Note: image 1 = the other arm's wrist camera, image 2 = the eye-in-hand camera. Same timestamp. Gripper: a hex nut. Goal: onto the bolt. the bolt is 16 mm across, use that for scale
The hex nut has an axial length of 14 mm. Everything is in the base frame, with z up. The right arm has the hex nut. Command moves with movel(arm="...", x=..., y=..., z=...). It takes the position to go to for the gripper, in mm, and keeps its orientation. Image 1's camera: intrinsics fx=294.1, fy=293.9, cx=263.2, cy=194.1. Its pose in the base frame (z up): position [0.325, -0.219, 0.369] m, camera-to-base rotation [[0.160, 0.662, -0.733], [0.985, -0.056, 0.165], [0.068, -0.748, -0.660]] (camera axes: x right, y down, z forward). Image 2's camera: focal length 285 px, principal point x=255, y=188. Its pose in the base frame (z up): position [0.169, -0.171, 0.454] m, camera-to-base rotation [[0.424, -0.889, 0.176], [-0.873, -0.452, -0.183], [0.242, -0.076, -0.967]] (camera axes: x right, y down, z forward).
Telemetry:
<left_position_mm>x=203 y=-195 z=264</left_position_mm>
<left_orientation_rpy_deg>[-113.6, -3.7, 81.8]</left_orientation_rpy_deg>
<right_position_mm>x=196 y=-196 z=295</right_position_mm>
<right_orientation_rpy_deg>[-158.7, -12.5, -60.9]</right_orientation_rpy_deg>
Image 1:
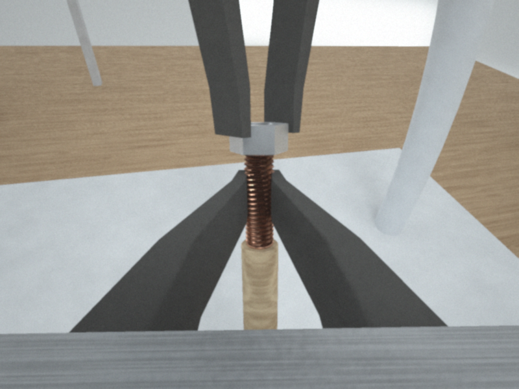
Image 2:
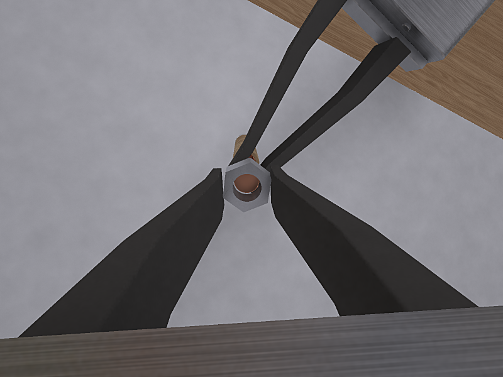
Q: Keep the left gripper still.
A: movel(arm="left", x=203, y=-195, z=264)
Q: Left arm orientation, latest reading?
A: [-113.6, -3.7, 81.8]
